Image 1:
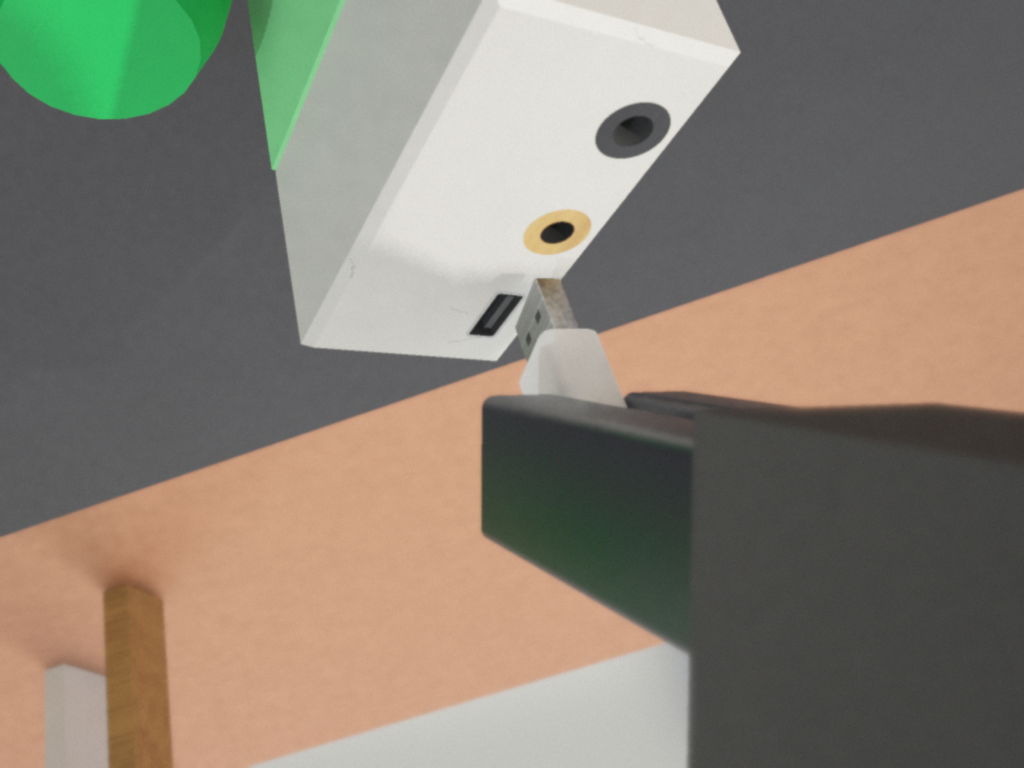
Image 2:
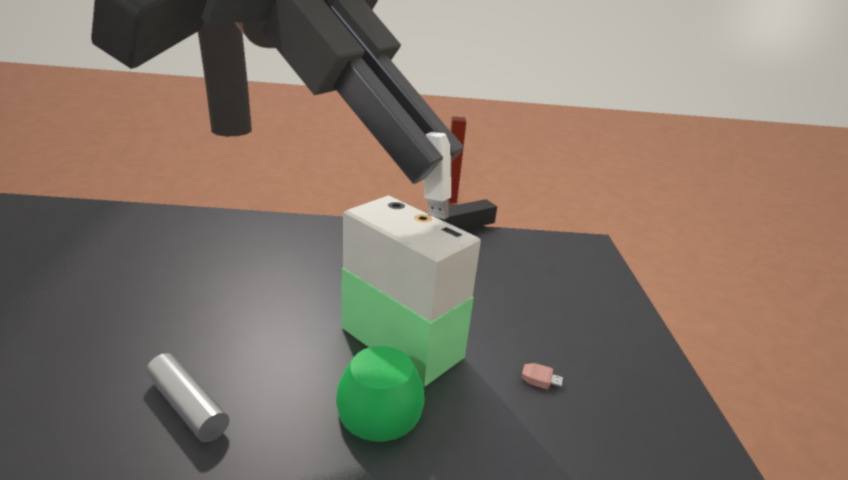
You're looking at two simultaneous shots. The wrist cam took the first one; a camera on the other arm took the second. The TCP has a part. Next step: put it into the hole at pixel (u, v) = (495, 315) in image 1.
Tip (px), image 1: [536, 302]
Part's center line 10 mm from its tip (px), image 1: [553, 347]
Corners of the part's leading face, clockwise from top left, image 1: [534, 276], [560, 277], [538, 327], [514, 327]
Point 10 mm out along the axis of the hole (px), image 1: [507, 362]
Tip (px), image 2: [438, 216]
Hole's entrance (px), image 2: [451, 232]
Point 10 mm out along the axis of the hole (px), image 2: [453, 216]
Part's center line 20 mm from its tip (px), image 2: [437, 184]
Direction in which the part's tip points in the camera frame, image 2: [0.04, 0.91, 0.42]
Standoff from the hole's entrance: 5.6 mm
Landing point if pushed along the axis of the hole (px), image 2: [437, 224]
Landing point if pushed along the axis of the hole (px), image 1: [528, 275]
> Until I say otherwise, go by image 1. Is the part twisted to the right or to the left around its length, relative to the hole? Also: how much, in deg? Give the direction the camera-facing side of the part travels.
Left, 9°
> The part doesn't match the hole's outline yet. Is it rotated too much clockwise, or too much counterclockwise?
It's rotated too much counterclockwise.
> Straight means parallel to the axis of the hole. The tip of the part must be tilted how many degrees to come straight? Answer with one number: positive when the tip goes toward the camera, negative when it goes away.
+7°
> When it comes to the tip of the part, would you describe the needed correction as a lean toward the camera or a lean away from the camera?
Toward
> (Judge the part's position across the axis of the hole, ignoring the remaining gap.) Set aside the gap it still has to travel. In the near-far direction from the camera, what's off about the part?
It's too near the camera.
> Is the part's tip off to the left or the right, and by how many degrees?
The left, 3°
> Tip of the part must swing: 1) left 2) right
2
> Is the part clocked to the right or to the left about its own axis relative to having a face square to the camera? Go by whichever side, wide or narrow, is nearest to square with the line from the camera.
Right
